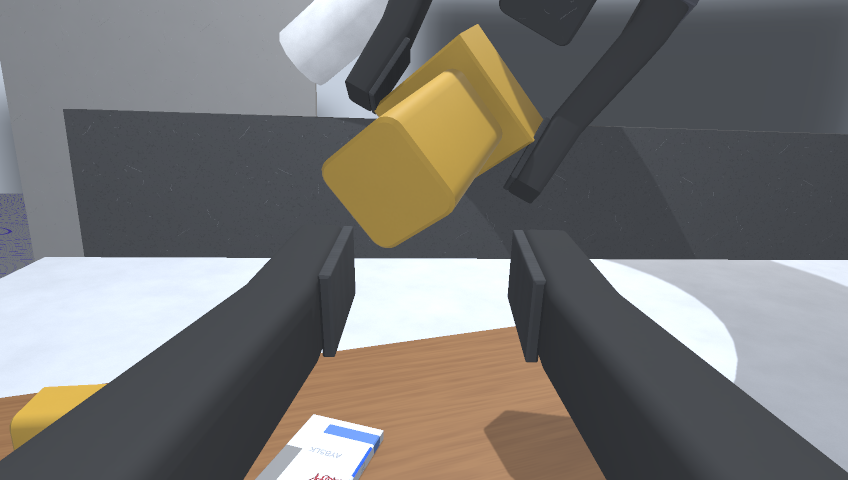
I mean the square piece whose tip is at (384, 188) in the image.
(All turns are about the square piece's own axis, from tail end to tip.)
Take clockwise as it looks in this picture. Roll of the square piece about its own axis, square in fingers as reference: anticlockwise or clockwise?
Clockwise
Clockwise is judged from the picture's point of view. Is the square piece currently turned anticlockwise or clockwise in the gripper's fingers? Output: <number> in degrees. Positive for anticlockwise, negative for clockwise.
-26
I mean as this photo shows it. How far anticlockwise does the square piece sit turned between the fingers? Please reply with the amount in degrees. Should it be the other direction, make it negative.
-26
